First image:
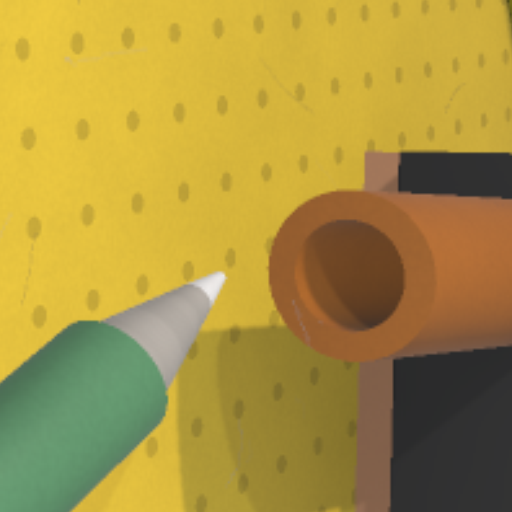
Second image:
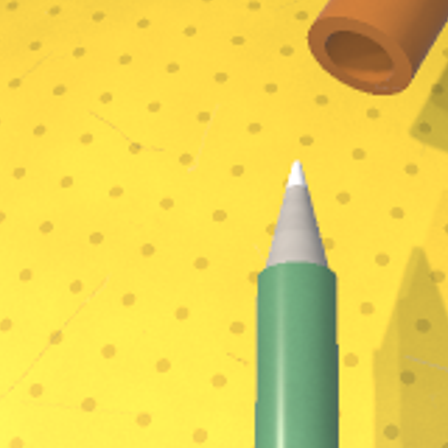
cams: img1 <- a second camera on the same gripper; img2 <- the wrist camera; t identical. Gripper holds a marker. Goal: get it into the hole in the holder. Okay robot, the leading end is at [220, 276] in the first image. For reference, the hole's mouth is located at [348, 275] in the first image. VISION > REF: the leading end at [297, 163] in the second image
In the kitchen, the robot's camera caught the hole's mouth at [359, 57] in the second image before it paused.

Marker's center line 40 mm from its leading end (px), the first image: [15, 463]
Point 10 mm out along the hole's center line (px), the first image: [308, 276]
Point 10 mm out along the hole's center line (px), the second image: [336, 93]
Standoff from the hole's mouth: 26 mm
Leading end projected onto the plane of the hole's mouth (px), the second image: [358, 64]
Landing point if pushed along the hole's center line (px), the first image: [331, 274]
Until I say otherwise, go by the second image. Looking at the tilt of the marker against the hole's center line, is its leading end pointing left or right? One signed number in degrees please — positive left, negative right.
25
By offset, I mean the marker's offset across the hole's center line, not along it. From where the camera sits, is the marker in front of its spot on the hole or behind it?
behind
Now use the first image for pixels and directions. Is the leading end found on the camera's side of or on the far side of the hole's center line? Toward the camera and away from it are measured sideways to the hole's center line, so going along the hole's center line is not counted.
Far side
